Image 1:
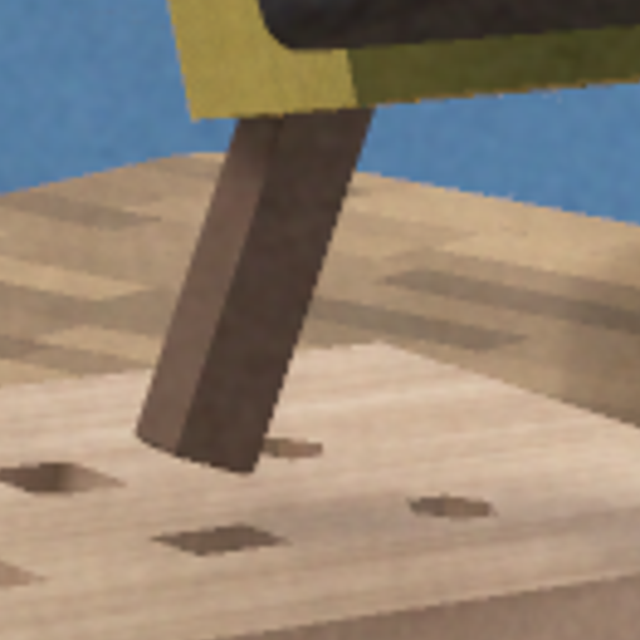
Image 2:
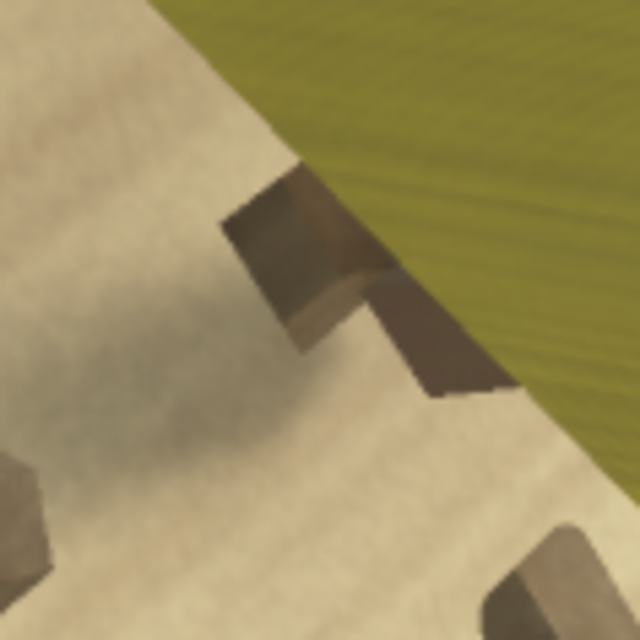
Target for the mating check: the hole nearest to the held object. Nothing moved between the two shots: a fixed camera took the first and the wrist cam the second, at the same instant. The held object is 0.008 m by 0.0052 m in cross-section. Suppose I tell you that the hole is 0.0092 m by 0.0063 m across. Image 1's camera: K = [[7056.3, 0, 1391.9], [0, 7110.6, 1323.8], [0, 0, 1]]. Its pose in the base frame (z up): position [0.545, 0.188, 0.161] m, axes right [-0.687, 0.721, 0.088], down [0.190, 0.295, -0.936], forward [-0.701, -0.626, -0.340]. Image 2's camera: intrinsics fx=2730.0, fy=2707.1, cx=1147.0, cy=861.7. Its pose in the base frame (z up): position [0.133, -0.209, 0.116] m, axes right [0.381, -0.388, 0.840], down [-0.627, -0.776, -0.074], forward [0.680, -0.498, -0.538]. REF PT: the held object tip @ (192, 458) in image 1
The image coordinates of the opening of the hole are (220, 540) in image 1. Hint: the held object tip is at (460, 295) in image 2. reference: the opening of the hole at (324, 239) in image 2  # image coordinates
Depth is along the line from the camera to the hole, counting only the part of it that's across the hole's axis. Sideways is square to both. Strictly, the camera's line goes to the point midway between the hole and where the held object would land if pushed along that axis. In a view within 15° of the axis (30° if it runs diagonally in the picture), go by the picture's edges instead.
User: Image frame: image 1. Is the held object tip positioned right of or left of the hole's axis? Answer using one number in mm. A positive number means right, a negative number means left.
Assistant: -2.3

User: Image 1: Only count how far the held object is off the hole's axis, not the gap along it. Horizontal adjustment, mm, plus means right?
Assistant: 2.3 mm

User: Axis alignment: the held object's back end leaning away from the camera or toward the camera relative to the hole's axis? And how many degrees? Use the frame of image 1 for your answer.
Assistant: Away, 8.6°

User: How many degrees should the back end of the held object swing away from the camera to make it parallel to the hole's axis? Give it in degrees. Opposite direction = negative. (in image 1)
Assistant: -8.6

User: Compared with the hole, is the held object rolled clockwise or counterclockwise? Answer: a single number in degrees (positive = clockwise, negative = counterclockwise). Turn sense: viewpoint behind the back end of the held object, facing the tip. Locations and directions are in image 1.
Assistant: 0.0

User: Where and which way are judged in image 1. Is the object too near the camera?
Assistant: No

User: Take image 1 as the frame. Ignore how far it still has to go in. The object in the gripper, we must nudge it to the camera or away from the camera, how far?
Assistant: To the camera, 3.1 mm.

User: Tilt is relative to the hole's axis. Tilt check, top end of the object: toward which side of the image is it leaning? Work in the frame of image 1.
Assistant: Right
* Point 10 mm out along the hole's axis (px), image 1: (225, 411)
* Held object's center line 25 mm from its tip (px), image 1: (296, 145)
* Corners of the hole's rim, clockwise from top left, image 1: (147, 537), (243, 524), (294, 542), (198, 556)
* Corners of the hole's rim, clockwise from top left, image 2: (218, 223), (347, 125), (423, 254), (301, 356)
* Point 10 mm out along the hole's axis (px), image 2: (490, 191)
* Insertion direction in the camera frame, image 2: [-0.84, 0.07, 0.54]
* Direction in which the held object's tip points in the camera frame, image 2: [-0.65, -0.08, 0.75]
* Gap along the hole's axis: 5.5 mm
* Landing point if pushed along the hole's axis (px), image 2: (372, 318)
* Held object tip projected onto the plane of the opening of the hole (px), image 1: (190, 528)

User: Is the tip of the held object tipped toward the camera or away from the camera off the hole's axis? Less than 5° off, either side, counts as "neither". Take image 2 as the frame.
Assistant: Away
